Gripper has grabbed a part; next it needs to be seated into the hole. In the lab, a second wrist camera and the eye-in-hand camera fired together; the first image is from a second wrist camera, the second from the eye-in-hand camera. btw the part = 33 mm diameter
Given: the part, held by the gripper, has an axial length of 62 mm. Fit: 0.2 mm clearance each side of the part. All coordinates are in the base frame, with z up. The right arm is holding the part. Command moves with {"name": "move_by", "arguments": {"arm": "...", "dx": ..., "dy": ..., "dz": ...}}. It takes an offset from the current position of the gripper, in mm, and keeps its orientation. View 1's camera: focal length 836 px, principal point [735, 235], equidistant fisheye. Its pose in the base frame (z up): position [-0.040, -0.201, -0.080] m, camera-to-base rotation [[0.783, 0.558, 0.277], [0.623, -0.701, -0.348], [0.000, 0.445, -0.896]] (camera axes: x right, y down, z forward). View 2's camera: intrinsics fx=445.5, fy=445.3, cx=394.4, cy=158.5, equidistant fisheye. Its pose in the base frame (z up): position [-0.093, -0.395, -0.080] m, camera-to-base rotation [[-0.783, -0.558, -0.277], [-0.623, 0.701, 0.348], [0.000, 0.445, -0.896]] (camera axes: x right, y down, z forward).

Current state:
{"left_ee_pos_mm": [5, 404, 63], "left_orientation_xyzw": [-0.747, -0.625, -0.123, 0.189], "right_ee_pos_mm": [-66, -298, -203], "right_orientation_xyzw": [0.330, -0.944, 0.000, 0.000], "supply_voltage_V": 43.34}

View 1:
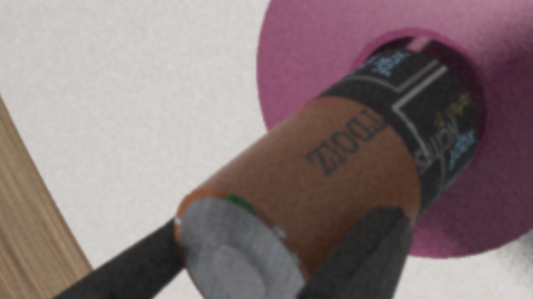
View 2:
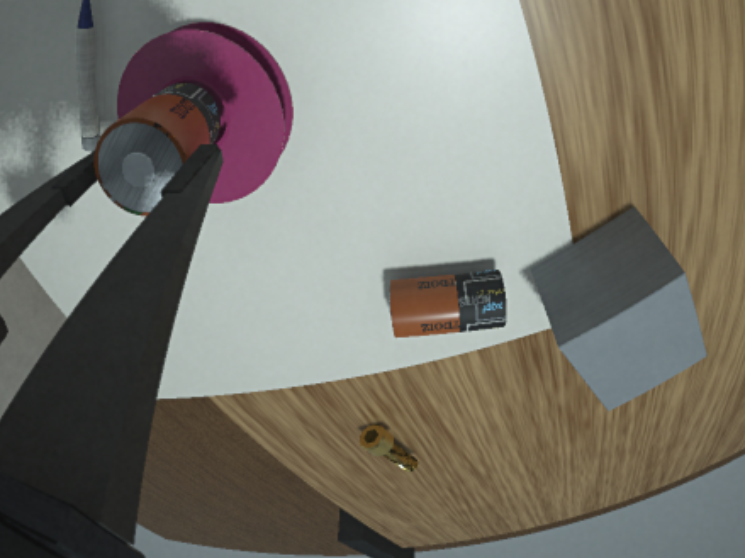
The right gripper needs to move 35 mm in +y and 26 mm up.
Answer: {"name": "move_by", "arguments": {"arm": "right", "dx": 0, "dy": 35, "dz": 26}}

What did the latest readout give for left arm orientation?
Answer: [-0.747, -0.625, -0.123, 0.189]

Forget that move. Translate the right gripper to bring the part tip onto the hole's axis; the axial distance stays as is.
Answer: {"name": "move_by", "arguments": {"arm": "right", "dx": -1, "dy": 0, "dz": 0}}
